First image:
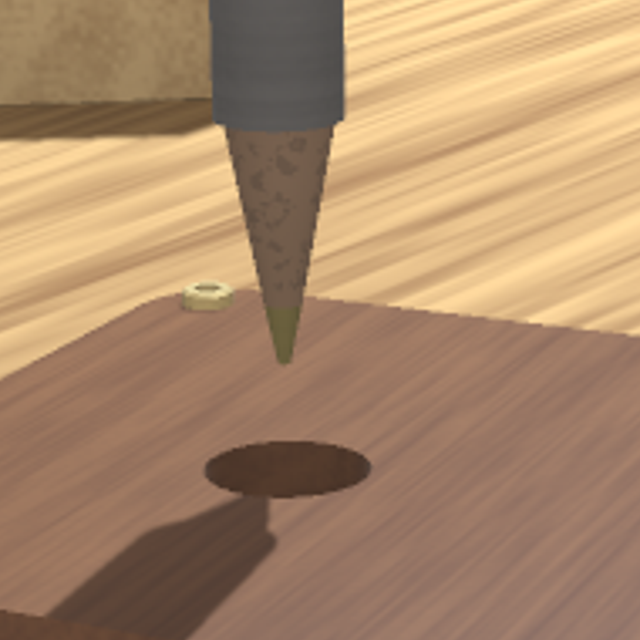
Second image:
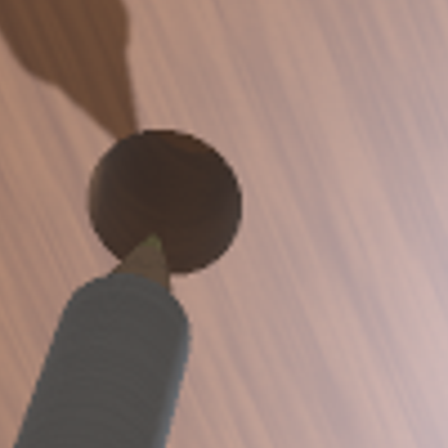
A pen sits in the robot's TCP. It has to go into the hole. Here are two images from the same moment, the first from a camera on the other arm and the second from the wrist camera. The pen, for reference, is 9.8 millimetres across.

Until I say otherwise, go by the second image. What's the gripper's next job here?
It's lined up and straight, so guide it straight in.
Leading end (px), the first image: (284, 362)
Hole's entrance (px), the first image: (287, 468)
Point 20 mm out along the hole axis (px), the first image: (282, 215)
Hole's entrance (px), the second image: (164, 203)
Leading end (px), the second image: (153, 241)
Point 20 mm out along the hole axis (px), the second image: (135, 296)
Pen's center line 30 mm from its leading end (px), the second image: (106, 398)
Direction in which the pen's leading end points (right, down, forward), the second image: [0.02, -0.47, 0.88]
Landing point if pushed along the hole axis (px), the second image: (165, 203)
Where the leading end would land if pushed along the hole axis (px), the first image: (286, 468)
